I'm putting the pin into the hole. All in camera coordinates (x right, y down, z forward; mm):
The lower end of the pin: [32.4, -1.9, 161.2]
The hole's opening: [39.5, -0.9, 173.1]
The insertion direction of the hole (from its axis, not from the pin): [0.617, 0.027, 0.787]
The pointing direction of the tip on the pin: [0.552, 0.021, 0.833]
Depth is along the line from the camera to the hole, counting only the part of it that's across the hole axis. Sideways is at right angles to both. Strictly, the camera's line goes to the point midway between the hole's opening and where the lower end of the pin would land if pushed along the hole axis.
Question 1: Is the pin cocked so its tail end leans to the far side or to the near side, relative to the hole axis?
Near side
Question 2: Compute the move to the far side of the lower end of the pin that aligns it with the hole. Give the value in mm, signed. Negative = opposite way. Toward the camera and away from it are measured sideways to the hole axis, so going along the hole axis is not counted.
1.7
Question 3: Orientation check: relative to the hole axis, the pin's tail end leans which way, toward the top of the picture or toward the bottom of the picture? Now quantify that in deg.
0 degrees
